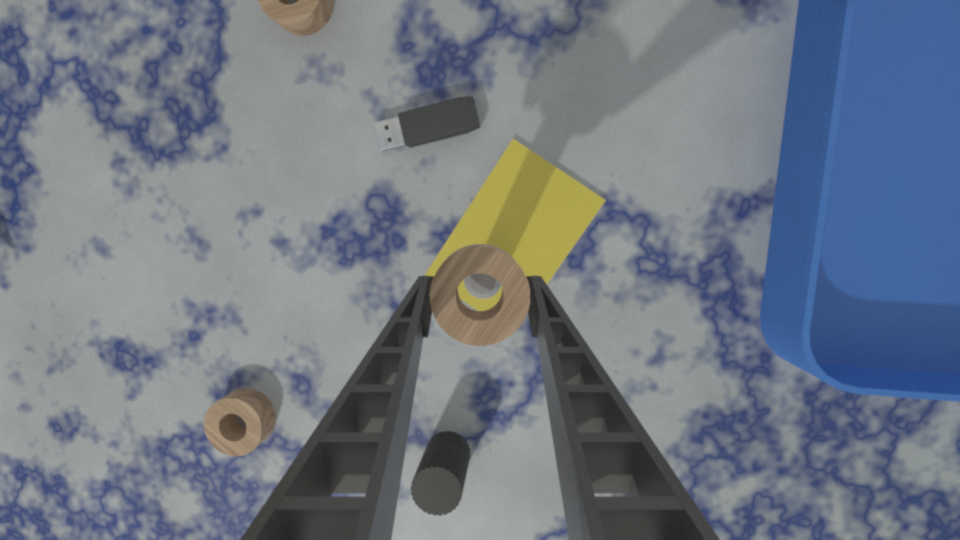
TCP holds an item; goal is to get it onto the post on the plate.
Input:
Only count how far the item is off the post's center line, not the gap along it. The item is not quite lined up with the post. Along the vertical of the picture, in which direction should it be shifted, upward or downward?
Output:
Upward
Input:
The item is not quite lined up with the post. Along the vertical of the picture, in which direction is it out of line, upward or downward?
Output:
Downward
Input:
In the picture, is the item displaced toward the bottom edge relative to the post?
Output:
Yes
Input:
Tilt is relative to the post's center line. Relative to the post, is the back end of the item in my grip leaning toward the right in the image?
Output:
Yes
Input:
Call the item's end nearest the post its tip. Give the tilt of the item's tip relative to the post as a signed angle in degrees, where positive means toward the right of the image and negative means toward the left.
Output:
-5.2°
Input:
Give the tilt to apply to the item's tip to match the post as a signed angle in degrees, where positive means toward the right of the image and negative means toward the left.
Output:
+5.2°
